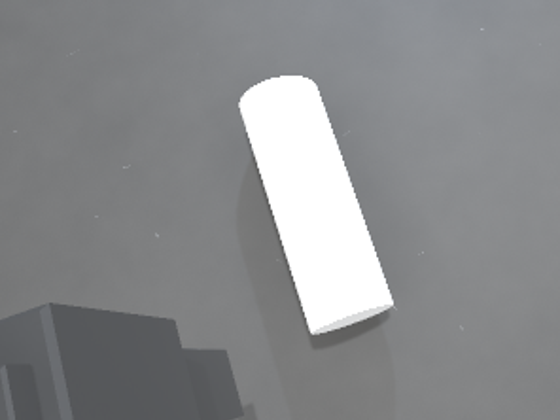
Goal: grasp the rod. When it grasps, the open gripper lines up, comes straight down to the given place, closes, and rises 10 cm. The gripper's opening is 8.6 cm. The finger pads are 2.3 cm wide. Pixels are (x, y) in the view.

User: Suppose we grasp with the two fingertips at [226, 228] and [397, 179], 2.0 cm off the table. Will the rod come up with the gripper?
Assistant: Yes
